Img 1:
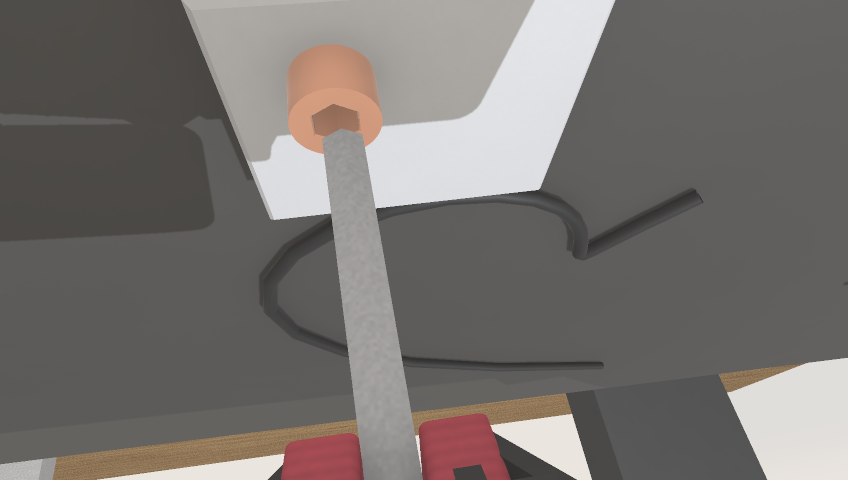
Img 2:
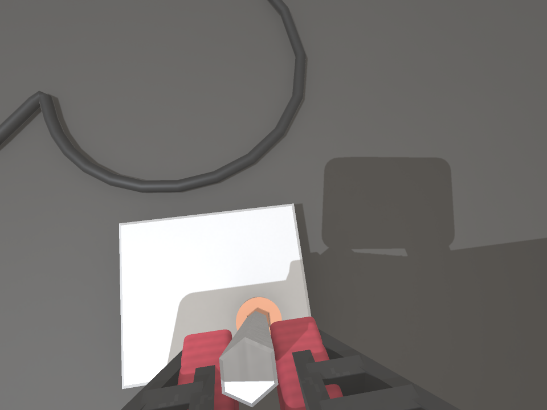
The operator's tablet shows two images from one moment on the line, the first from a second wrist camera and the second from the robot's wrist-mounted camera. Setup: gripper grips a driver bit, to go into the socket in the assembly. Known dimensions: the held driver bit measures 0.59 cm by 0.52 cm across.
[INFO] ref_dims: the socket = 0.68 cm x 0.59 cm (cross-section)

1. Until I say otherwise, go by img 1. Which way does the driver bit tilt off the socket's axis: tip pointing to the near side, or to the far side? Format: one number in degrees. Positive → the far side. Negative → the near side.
-1.4
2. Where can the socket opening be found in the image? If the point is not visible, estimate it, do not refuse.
(336, 124)
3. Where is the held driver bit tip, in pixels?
(343, 142)
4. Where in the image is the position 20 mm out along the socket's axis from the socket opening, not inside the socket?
(349, 254)
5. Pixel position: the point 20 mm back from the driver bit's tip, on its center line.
(363, 280)
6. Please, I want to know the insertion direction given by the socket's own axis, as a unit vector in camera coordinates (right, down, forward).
[-0.16, -0.85, 0.50]
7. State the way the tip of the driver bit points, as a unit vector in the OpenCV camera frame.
[-0.19, -0.86, 0.47]
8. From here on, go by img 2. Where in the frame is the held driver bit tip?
(256, 322)
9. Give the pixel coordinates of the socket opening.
(259, 321)
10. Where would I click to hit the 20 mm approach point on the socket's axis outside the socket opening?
(261, 330)
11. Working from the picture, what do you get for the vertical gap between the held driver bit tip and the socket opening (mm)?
3
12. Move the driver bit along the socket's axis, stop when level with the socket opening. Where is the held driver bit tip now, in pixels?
(256, 321)
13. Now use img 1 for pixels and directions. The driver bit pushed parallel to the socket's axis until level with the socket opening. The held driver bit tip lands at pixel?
(341, 123)
